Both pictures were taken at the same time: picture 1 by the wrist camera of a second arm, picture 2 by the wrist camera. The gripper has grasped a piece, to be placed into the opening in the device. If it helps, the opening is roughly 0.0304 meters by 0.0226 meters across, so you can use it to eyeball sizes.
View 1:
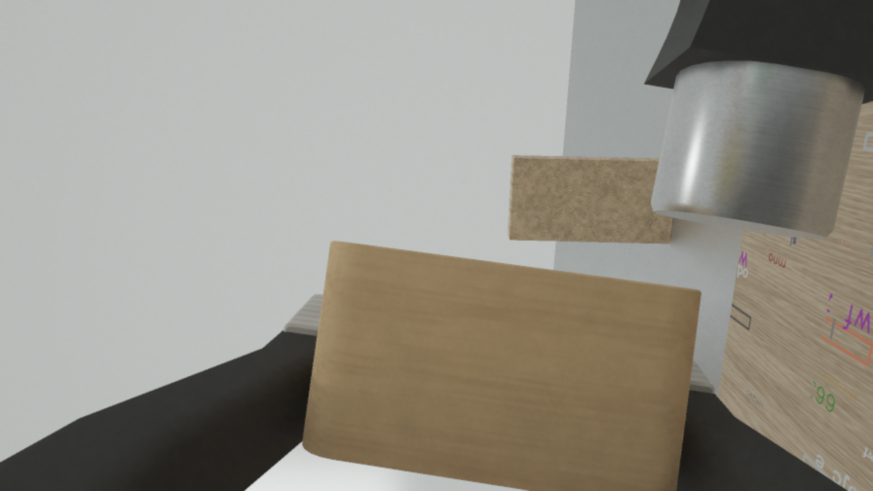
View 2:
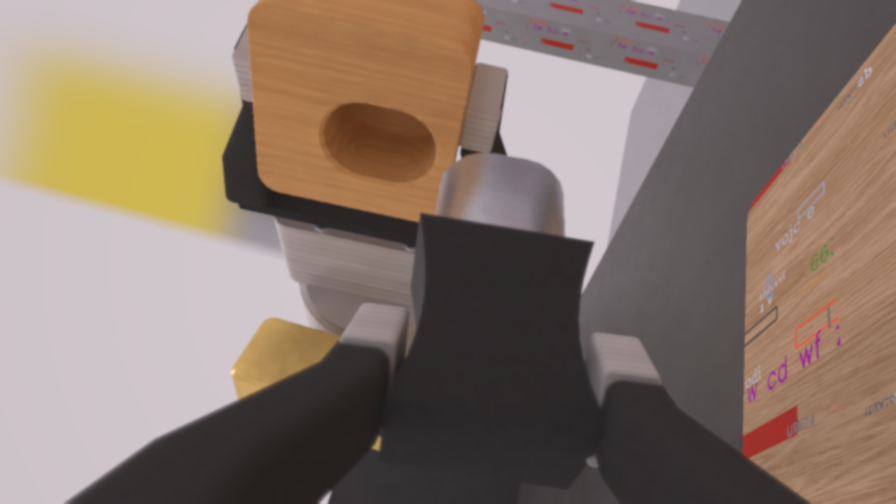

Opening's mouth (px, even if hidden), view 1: [543, 271]
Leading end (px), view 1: [736, 224]
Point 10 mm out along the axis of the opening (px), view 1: [551, 214]
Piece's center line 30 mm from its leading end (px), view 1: [771, 56]
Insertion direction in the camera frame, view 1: [-0.14, 0.99, -0.02]
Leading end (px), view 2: [501, 190]
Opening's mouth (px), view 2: [378, 146]
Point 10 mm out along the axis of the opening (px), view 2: [370, 167]
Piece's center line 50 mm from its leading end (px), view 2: [490, 364]
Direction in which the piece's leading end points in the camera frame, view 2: [0.10, -0.74, 0.66]
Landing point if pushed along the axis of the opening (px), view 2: [505, 160]
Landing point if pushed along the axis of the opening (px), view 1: [726, 296]
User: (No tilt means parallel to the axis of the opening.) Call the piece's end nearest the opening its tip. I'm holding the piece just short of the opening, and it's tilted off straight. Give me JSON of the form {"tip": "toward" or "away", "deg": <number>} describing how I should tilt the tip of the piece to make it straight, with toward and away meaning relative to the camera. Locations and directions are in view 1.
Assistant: {"tip": "toward", "deg": 4}
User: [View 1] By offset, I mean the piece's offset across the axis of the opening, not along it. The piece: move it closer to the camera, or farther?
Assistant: Closer
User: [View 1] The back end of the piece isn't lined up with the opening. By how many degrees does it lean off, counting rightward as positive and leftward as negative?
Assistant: +4°
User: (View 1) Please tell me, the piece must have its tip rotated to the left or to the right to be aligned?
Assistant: To the right.
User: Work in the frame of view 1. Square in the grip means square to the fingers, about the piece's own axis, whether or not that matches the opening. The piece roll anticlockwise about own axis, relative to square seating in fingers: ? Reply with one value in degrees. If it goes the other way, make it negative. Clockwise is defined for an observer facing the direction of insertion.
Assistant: -5
